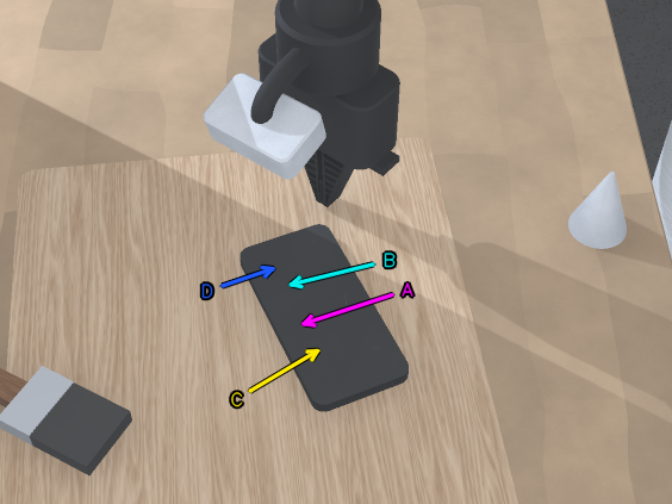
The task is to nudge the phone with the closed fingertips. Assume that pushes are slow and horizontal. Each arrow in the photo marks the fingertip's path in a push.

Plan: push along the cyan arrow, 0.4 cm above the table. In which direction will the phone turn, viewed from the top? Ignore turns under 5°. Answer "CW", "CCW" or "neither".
CCW
